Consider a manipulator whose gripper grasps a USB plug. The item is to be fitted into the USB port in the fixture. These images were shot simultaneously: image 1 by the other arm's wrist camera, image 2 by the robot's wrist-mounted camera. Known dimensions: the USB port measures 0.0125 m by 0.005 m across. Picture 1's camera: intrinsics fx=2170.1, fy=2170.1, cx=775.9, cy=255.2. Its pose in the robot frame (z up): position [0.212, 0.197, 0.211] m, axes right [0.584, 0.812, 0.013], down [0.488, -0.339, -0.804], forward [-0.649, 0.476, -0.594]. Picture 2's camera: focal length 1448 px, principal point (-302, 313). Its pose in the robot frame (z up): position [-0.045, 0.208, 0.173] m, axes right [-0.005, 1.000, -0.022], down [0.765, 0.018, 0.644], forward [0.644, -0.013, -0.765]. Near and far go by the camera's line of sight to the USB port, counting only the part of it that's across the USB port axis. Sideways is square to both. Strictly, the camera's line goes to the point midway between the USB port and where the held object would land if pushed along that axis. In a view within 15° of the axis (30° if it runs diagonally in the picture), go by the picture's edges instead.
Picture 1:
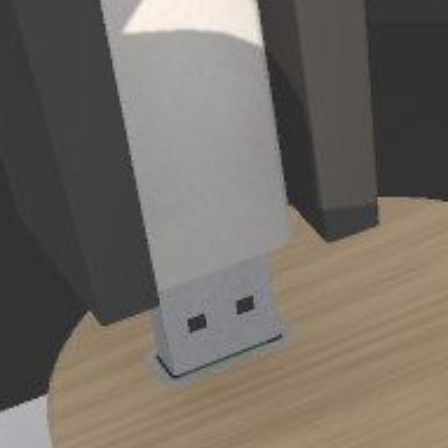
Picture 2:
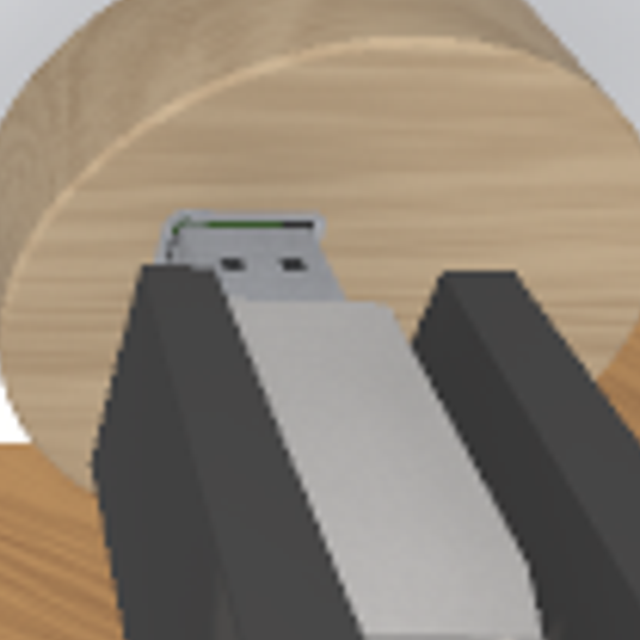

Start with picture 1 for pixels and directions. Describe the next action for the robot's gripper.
It's lined up and straight, so push it straight in.
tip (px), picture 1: (219, 345)
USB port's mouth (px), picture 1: (219, 346)
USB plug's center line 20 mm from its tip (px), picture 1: (191, 189)
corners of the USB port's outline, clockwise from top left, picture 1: (153, 355), (264, 313), (284, 337), (173, 380)
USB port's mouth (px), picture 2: (239, 242)
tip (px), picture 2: (239, 245)
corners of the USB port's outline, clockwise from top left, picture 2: (176, 219), (316, 221), (300, 265), (164, 263)
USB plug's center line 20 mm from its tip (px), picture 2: (304, 396)
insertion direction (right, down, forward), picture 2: [0.02, -0.64, 0.76]
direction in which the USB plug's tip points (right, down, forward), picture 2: [0.02, -0.64, 0.76]
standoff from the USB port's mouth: 0 mm
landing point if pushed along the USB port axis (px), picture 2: (238, 243)
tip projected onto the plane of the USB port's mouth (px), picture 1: (220, 347)
